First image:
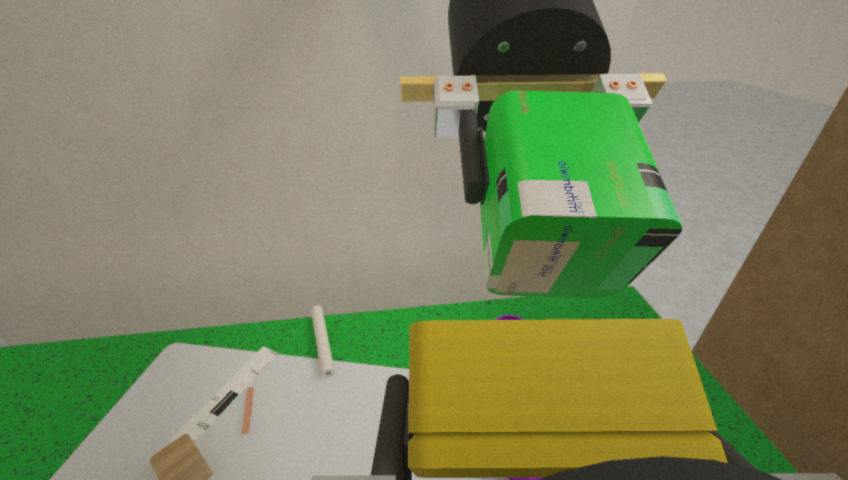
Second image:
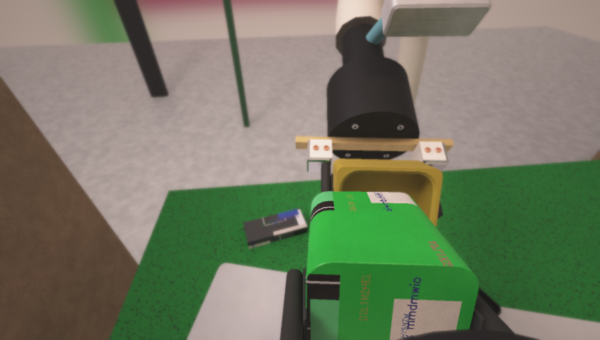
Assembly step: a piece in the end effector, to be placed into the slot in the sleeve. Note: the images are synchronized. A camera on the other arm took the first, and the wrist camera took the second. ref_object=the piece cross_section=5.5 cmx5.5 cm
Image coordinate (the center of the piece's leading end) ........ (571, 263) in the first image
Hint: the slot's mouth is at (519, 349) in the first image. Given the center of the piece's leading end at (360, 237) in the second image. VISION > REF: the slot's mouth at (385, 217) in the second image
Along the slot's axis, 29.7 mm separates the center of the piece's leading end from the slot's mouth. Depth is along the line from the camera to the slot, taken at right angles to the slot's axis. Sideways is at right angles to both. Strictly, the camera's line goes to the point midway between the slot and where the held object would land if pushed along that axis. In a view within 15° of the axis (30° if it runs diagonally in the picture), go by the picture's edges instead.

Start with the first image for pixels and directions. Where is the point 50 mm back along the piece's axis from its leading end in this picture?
(549, 162)
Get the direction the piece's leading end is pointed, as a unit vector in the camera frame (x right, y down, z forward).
[-0.03, 0.83, -0.55]
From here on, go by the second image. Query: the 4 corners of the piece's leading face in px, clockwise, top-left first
(311, 190), (417, 192), (406, 280), (311, 277)
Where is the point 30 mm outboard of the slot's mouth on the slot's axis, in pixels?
(400, 238)
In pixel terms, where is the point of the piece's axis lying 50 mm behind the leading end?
(379, 309)
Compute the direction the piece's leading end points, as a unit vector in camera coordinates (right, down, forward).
[0.07, -0.30, 0.95]
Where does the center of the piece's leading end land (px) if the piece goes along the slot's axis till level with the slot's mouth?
(352, 217)
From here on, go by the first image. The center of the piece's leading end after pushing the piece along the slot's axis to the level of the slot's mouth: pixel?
(588, 349)
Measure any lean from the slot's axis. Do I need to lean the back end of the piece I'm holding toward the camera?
Yes.
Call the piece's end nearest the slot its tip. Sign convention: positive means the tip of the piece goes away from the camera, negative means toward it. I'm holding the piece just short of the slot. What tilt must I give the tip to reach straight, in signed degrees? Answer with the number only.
6
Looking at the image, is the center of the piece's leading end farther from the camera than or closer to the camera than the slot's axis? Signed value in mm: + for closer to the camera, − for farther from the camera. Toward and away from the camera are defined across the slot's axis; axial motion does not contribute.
-7
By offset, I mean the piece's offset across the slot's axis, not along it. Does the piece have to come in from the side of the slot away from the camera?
Yes
